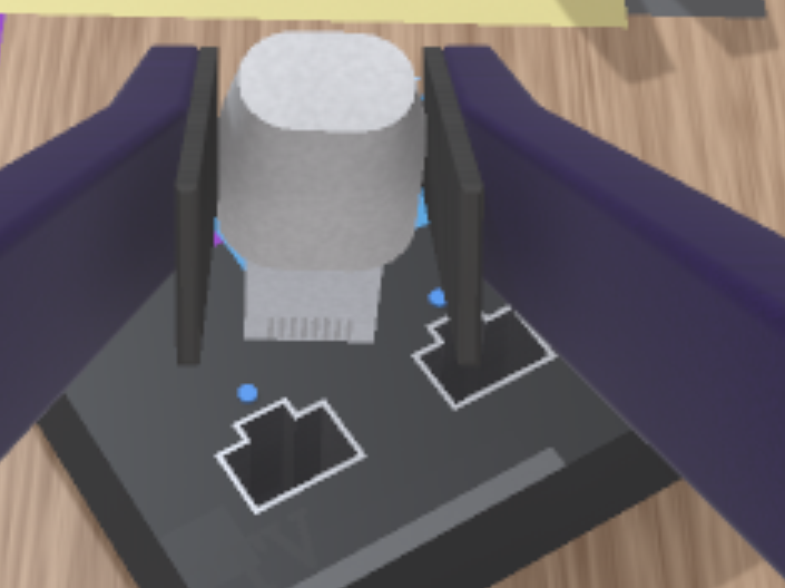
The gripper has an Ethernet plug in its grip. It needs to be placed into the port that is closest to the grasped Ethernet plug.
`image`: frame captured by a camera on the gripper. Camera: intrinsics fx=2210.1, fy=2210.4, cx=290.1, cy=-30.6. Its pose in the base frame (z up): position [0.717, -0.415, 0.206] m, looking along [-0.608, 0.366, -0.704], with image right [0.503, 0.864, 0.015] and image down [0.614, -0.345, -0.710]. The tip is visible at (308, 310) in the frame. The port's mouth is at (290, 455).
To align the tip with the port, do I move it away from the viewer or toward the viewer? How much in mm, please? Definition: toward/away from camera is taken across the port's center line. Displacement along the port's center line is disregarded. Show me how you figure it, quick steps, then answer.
Tip at (308, 310), port at (290, 455)
Gap along the axis ≈ 26.3 mm
Pushed straight in, it lands at (303, 470)
Its miss has a component of 14.4 px toward the viewer
Scale that way ≈ 8.68 px/mm
Offset = 14.4 / 8.68 = 1.7 mm
Answer: 1.7 mm away
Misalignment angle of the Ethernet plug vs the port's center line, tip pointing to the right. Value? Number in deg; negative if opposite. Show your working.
Tip at (308, 310)
30 mm back along its center line: (325, 106)
If it were straight, that would be at (316, 88)
The difference has a component of 9.3 px to the right
At about 12.36 px/mm, that's 9.3 / 12.36 = 0.8 mm
Its top leans asin(0.8 / 30) = 2° that way, so its tip points to the left
Answer: -2
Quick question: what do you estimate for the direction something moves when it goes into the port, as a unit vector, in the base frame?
[0.00, 0.00, -1.00]
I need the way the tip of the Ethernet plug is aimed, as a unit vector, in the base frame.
[-0.06, 0.01, -1.00]
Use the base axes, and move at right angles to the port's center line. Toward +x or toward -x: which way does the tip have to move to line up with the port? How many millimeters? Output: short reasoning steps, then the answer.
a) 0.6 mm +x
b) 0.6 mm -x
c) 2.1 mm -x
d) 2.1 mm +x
Move to the right ≈ -1.3 mm, along [0.53, 0.85, 0.00]
Move away from the viewer ≈ 1.7 mm, along [-0.85, 0.53, 0.00]
x: -1.3 × 0.53 + 1.7 × -0.85 = -2.1 mm
Answer: c
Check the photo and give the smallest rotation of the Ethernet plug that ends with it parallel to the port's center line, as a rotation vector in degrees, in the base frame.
[-1, -4, 0]
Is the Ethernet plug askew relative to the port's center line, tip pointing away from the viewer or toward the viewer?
Away
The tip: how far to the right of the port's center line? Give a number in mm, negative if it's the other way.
1.3
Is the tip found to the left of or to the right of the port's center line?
Right
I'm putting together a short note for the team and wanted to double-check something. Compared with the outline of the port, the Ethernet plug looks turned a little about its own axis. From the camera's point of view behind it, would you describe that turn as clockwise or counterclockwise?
Clockwise
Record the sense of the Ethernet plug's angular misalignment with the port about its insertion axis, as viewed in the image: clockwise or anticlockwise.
clockwise
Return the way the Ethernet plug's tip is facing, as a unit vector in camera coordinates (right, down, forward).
[-0.04, 0.66, 0.75]
